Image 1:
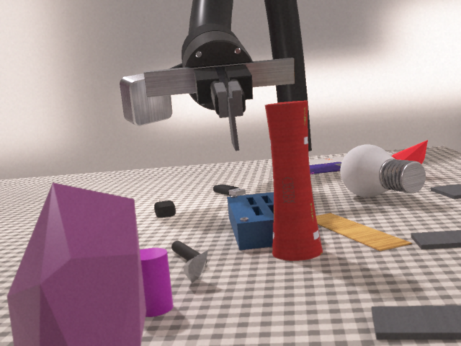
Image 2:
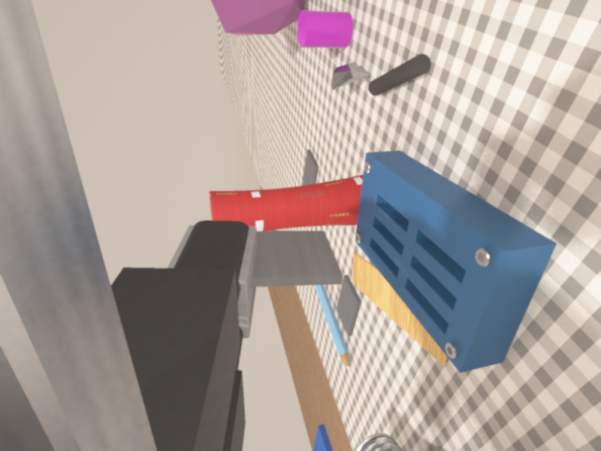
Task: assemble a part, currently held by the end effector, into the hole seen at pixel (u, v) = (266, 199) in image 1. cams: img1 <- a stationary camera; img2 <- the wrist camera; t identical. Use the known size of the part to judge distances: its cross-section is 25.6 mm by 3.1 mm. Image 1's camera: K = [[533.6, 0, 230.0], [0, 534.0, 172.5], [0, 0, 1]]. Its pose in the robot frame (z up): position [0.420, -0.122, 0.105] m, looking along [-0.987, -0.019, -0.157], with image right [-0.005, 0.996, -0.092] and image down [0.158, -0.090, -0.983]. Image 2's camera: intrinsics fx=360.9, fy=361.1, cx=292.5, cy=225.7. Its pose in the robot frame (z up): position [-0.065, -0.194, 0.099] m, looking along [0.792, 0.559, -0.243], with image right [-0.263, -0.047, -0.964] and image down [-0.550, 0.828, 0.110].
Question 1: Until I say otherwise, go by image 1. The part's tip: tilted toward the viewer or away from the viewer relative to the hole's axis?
away
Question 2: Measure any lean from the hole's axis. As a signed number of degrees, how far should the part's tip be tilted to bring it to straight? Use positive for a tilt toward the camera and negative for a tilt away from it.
+8°
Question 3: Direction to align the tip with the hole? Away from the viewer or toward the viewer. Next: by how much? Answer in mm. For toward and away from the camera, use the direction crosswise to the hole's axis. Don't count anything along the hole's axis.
1.2 mm toward
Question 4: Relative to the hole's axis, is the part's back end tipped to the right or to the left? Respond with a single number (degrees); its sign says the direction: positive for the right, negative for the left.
-2
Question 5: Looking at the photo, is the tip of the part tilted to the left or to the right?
To the right.
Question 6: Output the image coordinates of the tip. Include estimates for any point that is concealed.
(235, 146)
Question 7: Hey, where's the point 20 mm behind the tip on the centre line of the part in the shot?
(232, 121)
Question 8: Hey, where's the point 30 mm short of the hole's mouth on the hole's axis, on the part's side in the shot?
(263, 160)
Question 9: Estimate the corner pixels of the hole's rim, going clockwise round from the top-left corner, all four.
(261, 196), (267, 195), (273, 202), (266, 203)
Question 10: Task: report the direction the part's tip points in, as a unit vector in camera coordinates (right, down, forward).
[0.13, 0.95, 0.29]
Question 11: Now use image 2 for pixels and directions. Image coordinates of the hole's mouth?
(430, 280)
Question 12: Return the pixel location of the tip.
(332, 255)
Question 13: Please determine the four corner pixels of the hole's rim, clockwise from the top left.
(411, 254), (456, 298), (452, 310), (409, 264)
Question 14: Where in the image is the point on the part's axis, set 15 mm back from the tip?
(284, 255)
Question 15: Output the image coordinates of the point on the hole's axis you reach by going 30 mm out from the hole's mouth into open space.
(357, 292)
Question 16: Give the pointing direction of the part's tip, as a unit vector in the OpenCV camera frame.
[0.99, 0.00, 0.15]
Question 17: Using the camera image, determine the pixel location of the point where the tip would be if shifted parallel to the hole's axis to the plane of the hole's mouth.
(448, 238)
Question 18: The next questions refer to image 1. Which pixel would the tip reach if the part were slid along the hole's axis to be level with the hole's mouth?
(240, 201)
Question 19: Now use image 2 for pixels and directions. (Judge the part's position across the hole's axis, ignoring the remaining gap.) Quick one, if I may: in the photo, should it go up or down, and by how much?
Down, 13.4 mm
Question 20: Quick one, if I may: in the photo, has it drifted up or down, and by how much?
Up, 13.4 mm
